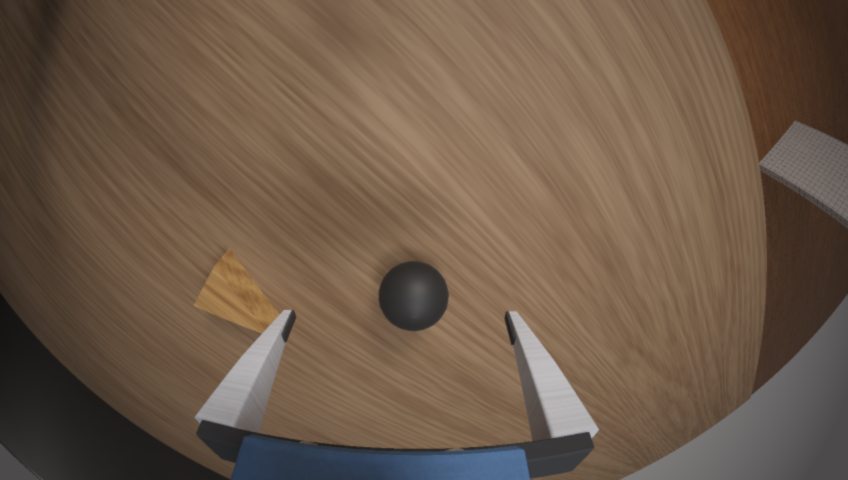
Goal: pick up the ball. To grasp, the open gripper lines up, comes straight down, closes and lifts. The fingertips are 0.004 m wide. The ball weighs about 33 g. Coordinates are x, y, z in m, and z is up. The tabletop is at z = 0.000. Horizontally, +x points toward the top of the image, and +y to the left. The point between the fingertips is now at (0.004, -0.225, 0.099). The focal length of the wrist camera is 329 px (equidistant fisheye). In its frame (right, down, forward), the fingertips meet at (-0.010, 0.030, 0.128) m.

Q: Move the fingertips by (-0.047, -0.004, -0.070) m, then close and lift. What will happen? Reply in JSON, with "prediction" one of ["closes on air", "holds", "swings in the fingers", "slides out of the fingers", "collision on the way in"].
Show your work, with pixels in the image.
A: Open fingertips: (347, 293) and (478, 293)
Their height above the table: 0.029 m
Way in: clear.
The fingers overlap it by 0.018 m from their tips.
Width at the pads: 0.044 m
Once gripped, the pads press on it about 15° from head-on.
Weight: about 33 g
Center of mass: (413, 296), 0.006 m horizontally from the middle of where it's gripped
The pads can hold that.
Answer: {"prediction": "holds"}
